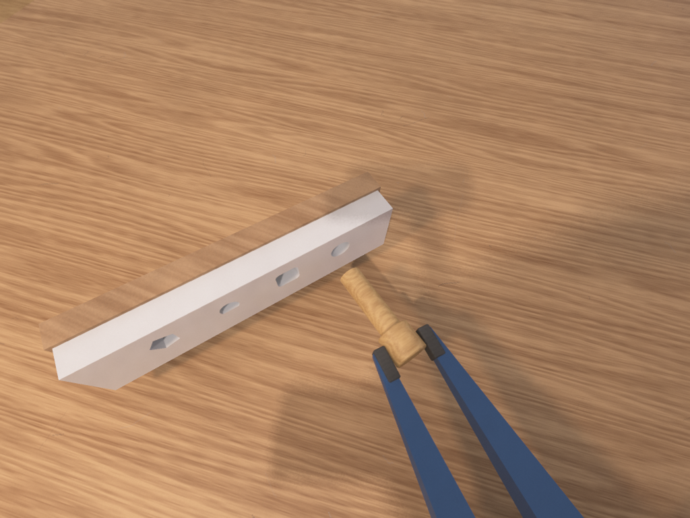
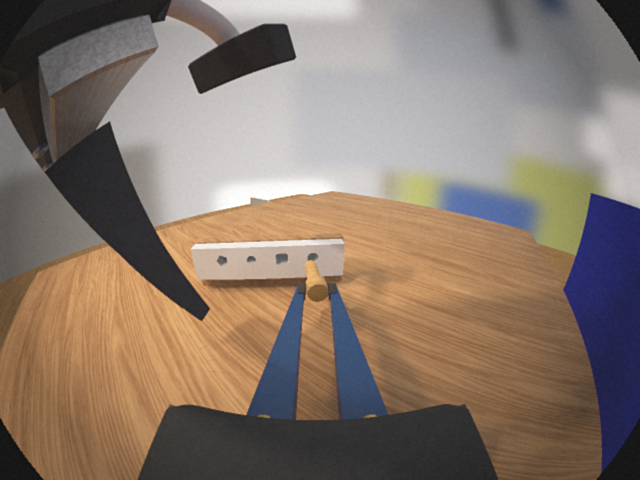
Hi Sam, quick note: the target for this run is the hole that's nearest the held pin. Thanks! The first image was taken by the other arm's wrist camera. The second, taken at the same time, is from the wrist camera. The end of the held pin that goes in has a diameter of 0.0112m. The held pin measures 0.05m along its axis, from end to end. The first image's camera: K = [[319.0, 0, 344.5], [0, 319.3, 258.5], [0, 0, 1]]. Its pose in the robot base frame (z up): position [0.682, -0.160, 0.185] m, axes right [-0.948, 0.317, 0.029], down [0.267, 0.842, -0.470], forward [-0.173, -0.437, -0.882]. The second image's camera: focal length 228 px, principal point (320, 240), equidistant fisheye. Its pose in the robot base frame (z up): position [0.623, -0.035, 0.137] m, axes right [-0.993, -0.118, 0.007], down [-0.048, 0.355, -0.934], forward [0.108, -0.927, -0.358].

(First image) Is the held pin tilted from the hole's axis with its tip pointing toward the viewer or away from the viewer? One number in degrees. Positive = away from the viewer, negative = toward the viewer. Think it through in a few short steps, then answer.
If it were straight, the held pin would be seen about 70° from end-on
It's seen about 68° from end-on
Its back end leans 70 - 68 = 2° toward the viewer, so its tip points away from the viewer
Final answer: 2
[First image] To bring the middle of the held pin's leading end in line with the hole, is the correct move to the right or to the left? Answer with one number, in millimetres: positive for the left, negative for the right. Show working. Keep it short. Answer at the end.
Tip at (349, 274), hole at (340, 249)
Gap along the axis ≈ 14.6 mm
Pushed straight in, it lands at (334, 253)
Its miss has a component of 7.0 px to the left
Scale that way ≈ 1.89 px/mm
Offset = 7.0 / 1.89 = 3.7 mm
Final answer: -3.7
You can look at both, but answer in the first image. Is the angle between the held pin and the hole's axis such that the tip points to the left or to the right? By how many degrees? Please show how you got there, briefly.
Tip at (349, 274)
30 mm back along its center line: (385, 321)
If it were straight, that would be at (383, 323)
The difference has a component of 2.8 px to the right
At about 2.11 px/mm, that's 2.8 / 2.11 = 1.3 mm
Its back end leans asin(1.3 / 30) = 2° that way, so its tip points to the left
Final answer: 2° left
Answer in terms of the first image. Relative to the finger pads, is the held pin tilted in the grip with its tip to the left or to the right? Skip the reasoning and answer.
Left
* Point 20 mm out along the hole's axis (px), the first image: (361, 278)
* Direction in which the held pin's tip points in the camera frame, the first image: [-0.56, -0.72, 0.42]
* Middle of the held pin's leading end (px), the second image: (310, 265)
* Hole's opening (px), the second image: (312, 258)
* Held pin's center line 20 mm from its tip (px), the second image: (313, 275)
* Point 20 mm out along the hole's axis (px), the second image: (314, 267)
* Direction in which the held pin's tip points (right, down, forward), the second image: [-0.15, -0.31, 0.94]
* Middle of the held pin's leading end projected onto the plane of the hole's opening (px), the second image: (309, 259)
